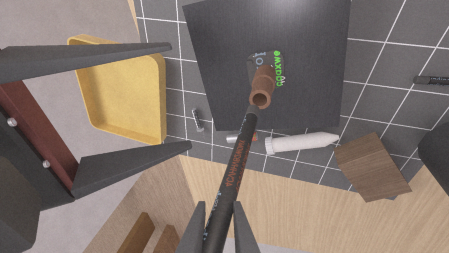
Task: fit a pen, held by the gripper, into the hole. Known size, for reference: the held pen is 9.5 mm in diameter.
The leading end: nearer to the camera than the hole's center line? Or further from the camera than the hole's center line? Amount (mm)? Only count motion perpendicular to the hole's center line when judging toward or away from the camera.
7.2 mm nearer
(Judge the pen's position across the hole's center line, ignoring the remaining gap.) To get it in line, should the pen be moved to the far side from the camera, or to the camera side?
To the far side from the camera, 7.2 mm.
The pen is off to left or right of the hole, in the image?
Left
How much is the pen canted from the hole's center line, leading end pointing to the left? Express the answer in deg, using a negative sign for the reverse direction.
-1
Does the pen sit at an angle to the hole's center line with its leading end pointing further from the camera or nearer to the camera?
nearer
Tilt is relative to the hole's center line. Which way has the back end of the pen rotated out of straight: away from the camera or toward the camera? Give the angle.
Away from the camera, 2°
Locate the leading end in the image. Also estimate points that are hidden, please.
x=253, y=109
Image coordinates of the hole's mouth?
x=259, y=100
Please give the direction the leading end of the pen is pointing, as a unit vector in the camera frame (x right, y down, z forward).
[0.27, -0.58, 0.77]
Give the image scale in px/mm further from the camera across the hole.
1.0
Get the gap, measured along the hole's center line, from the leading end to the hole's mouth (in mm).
30.7
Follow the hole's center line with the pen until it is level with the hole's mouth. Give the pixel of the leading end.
x=258, y=92
